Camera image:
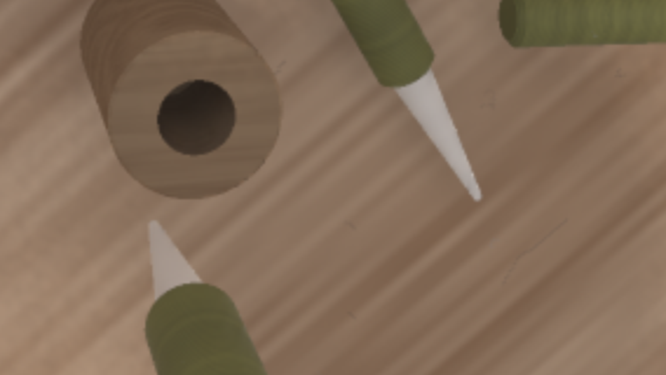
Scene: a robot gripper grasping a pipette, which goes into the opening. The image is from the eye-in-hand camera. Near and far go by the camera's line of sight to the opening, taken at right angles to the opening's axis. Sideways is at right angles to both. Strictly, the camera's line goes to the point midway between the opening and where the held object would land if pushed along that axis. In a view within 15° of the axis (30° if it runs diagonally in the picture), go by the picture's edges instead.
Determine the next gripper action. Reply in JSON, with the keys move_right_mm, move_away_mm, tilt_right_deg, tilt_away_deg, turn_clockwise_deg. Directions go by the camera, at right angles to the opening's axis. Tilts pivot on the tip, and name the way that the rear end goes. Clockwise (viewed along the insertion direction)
{"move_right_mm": 9.0, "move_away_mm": -5.6, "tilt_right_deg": 0, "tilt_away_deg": 0, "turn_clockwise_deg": 0}
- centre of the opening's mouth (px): (196, 118)
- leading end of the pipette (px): (153, 225)
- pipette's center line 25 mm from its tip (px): (195, 334)
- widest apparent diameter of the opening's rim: 80 px
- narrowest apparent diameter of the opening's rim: 74 px
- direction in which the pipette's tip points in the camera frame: [-0.25, -0.42, 0.87]
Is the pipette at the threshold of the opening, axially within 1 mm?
no
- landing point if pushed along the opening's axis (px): (142, 195)
